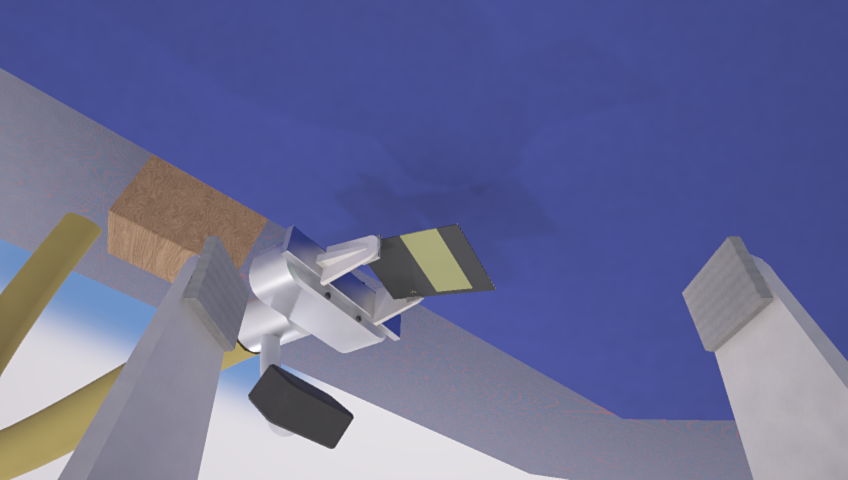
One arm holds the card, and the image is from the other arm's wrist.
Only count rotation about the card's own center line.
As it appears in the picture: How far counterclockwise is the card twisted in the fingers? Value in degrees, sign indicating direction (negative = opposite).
-15
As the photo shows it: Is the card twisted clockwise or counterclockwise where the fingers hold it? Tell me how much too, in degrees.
Clockwise, 15°
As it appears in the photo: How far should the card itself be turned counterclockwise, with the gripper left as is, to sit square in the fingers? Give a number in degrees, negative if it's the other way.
15
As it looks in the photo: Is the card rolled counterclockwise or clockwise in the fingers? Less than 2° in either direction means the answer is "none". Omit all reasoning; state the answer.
Clockwise
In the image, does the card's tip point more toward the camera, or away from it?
Toward
